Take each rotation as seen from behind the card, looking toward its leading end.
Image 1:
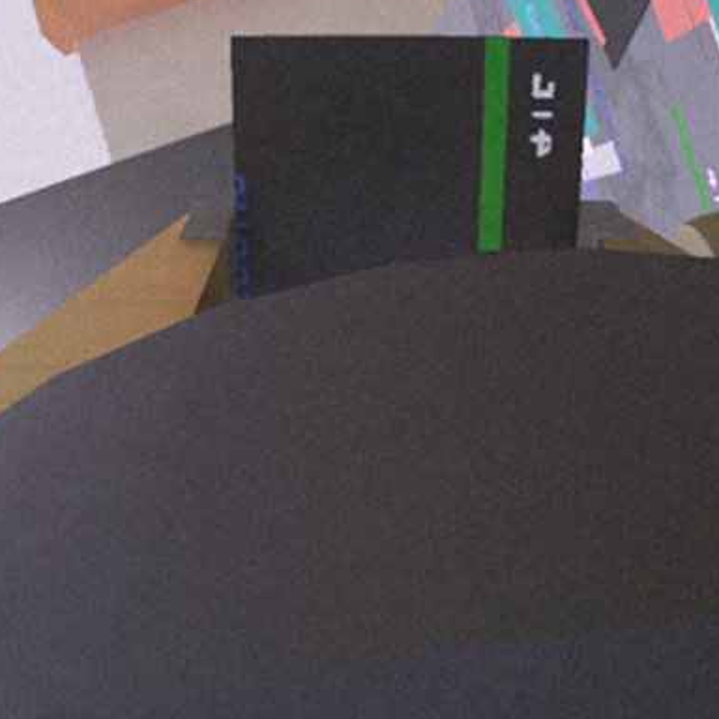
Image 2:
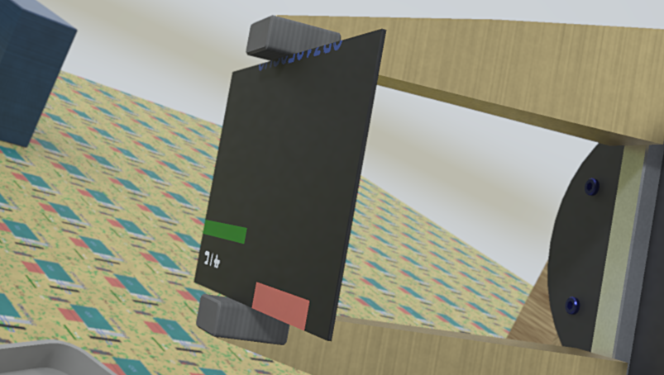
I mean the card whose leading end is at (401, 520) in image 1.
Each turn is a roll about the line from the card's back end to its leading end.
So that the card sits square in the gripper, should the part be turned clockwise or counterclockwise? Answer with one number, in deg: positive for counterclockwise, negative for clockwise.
0.0
